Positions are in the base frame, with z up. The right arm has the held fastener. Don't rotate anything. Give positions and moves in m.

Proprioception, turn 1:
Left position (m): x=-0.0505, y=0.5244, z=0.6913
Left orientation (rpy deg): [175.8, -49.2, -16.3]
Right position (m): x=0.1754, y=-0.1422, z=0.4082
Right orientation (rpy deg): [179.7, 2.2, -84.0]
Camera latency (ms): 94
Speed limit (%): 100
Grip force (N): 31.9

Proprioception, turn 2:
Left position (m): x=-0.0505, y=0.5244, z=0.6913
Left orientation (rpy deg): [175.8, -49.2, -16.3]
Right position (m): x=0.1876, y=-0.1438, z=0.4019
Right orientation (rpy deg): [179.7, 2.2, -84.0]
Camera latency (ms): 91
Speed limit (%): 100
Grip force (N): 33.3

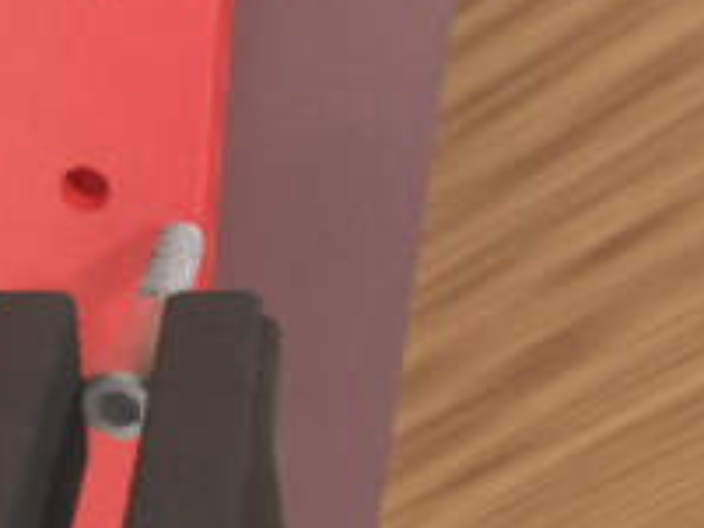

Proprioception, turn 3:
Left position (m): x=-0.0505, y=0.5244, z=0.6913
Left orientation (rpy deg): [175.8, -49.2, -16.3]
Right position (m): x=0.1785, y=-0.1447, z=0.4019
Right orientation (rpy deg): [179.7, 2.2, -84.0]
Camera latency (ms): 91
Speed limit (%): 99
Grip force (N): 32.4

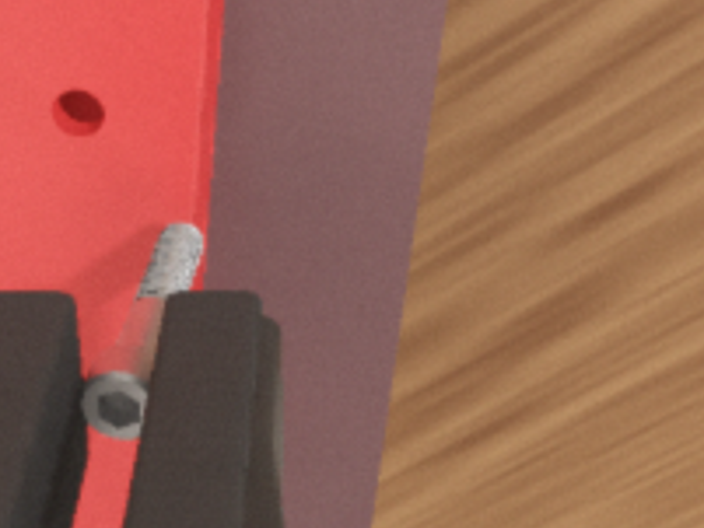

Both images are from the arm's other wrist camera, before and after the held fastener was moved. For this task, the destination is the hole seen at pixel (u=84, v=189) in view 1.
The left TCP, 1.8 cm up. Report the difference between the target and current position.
x=0.0000, y=0.0000, z=0.0180
